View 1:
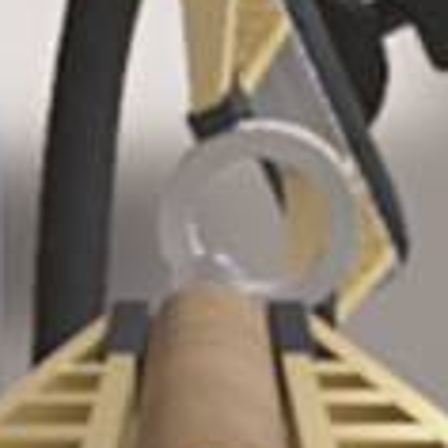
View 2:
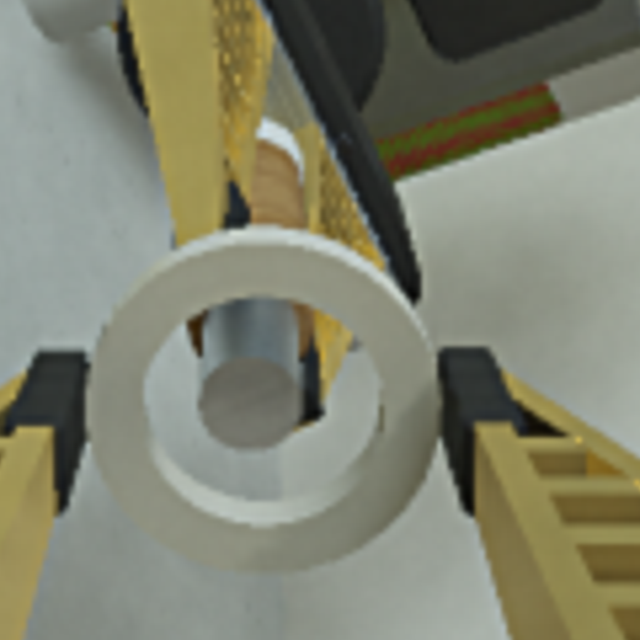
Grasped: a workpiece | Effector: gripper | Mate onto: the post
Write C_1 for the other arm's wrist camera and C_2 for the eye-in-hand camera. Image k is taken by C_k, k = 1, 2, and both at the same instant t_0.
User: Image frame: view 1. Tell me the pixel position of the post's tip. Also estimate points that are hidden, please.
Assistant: x=208, y=289
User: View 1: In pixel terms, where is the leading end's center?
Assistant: x=259, y=226
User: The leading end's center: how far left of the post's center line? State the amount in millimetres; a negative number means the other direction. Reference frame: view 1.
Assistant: -9
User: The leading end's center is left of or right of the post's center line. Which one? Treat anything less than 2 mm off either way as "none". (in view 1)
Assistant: right
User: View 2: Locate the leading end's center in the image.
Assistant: x=262, y=392
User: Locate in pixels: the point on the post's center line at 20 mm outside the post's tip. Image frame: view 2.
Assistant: x=249, y=492
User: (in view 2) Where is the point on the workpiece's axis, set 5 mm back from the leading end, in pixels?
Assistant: x=262, y=412
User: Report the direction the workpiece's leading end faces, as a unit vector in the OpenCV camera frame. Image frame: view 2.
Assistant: [0.05, -0.24, 0.97]
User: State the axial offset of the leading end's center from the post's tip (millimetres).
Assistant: 19 mm
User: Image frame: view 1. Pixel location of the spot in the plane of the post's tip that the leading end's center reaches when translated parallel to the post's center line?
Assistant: x=265, y=254
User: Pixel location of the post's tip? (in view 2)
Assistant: x=250, y=404
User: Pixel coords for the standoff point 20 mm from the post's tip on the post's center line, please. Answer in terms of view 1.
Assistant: x=208, y=255
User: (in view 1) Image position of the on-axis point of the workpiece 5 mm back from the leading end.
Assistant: x=259, y=218
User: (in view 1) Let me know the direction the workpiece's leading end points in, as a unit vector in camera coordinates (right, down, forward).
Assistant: [-0.07, 0.22, -0.97]
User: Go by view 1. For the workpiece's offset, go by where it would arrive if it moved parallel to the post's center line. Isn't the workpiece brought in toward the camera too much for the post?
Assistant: Yes
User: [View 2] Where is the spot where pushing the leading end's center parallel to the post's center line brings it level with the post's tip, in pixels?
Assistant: x=261, y=318
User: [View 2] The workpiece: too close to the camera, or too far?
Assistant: Too close
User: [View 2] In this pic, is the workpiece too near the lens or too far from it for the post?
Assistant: Too near
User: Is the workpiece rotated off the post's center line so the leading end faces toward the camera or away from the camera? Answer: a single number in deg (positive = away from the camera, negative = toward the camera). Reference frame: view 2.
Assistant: +3
